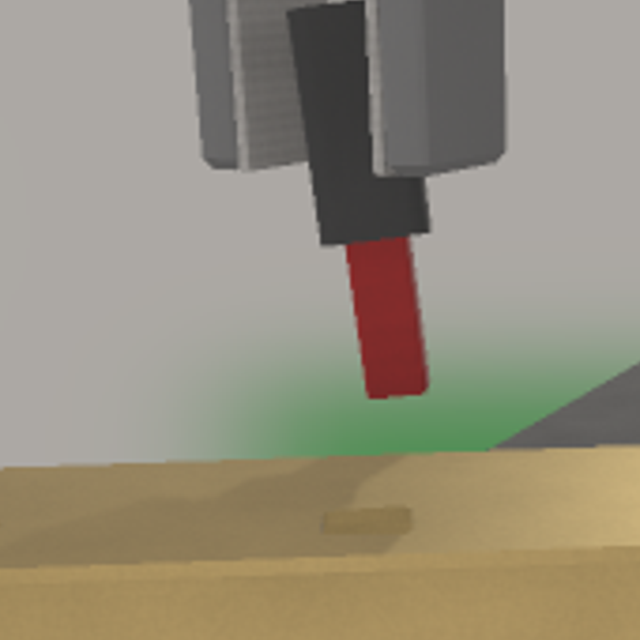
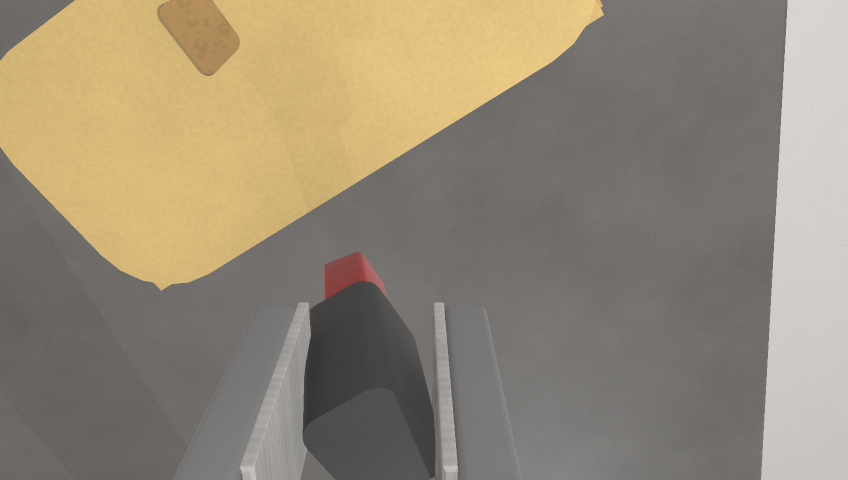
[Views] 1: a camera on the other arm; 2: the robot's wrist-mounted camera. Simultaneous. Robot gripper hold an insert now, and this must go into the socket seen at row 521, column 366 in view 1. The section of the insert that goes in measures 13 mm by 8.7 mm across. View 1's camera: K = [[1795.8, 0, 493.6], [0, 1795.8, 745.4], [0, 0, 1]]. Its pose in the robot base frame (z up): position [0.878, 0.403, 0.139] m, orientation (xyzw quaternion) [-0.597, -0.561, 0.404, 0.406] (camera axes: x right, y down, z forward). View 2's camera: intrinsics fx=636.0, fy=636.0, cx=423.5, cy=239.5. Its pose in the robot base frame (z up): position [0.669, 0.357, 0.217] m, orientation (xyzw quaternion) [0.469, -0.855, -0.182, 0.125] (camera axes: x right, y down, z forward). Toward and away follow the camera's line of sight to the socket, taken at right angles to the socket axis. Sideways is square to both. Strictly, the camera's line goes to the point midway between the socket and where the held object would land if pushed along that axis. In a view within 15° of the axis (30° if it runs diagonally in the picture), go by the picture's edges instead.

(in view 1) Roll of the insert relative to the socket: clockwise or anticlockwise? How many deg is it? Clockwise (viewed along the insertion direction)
Clockwise, 2°
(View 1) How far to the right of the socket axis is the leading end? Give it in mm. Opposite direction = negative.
4.9
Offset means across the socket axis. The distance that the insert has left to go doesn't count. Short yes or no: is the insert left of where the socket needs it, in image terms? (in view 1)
No
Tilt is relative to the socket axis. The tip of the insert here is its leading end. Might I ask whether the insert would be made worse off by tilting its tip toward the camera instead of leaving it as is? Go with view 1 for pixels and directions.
Yes
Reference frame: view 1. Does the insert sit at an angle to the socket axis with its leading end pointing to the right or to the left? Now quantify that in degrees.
Right, 5°
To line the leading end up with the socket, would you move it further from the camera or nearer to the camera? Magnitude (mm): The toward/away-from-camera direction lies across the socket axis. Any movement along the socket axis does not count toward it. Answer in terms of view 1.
Nearer, 56.1 mm
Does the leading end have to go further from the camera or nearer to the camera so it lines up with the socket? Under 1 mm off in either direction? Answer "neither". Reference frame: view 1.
Nearer
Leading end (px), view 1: (399,392)
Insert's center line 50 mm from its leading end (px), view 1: (346,19)
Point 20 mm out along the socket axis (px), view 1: (357,344)
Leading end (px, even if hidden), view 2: (355,277)
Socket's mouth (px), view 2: (201,30)
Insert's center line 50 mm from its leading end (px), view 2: (375,443)
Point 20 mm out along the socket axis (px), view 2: (166,47)
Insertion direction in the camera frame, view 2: [-0.04, -0.43, 0.90]
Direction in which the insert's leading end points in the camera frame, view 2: [-0.15, -0.42, 0.90]
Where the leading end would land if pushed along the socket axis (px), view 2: (357,265)
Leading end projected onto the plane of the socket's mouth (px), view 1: (401,432)
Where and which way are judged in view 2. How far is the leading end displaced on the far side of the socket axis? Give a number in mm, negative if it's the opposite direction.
30.2
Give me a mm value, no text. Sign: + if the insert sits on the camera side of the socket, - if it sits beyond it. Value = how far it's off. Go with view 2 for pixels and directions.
-30.2
